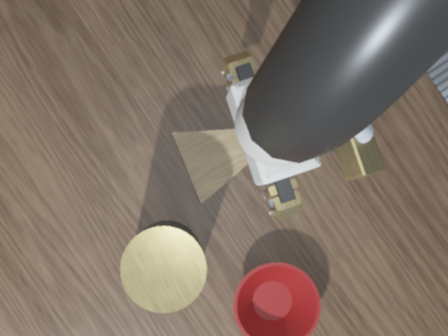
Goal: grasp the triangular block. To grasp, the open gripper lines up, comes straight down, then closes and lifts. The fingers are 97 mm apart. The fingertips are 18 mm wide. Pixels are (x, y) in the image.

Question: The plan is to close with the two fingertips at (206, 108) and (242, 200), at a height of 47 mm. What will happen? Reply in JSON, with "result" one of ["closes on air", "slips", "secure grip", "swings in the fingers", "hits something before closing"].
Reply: {"result": "closes on air"}
